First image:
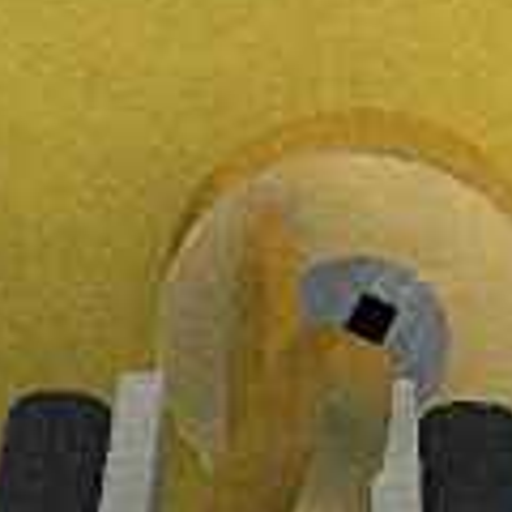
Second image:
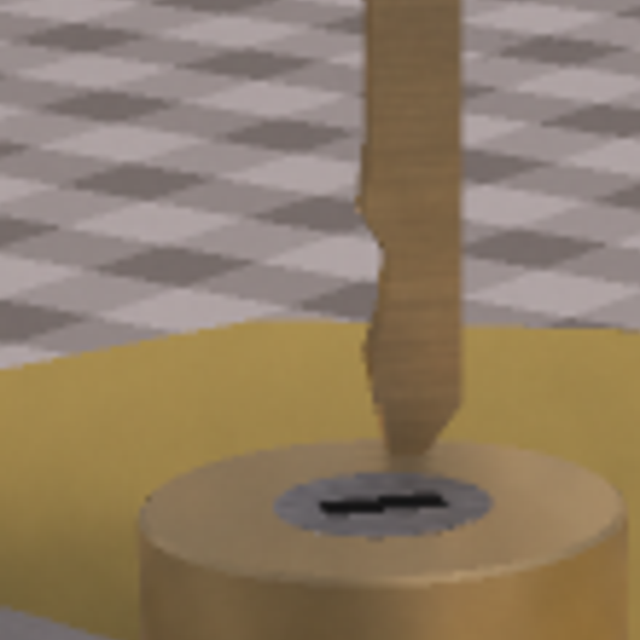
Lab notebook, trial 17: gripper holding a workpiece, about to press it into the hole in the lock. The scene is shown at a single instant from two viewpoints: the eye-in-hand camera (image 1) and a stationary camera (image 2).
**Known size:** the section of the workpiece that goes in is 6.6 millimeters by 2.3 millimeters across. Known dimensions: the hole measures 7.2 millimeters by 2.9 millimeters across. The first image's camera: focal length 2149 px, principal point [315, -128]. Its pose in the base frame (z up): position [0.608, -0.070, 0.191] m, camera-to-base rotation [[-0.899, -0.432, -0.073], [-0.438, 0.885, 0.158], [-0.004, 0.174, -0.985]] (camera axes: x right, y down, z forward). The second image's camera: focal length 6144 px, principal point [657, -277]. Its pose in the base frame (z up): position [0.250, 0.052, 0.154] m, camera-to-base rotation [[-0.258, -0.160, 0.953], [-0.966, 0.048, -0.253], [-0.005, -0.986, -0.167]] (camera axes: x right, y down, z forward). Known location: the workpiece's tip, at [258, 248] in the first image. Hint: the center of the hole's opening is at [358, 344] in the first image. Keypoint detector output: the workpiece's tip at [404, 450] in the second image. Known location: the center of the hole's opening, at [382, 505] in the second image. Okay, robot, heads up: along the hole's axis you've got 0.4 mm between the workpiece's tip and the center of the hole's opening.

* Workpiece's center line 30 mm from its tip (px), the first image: [260, 448]
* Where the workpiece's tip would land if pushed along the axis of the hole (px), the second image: [404, 456]
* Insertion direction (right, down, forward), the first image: [0.00, -0.17, 0.98]
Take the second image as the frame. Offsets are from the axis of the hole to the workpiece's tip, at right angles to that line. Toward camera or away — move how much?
9.7 mm toward the camera.
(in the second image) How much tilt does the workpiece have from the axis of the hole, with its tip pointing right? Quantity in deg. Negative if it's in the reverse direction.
0
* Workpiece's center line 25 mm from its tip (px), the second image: [402, 40]
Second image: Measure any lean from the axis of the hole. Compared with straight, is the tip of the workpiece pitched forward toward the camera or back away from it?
The tip is pitched back away from the camera.
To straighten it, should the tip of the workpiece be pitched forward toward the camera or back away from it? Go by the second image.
The tip should be pitched forward toward the camera.
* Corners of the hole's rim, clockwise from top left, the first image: [362, 290], [400, 308], [354, 396], [317, 379]
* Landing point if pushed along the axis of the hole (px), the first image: [258, 246]
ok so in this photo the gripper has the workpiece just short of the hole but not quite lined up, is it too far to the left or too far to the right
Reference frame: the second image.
too far to the right
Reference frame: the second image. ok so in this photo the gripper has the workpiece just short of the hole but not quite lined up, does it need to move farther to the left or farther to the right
farther to the left
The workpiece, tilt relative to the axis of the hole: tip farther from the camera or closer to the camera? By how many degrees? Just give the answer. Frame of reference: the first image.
Closer, 1 deg
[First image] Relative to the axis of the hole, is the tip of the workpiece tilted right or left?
Left
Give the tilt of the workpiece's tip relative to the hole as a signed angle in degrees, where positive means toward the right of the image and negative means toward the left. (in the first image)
-2°
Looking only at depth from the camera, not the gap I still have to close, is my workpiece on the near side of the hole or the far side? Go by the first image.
It's on the near side.
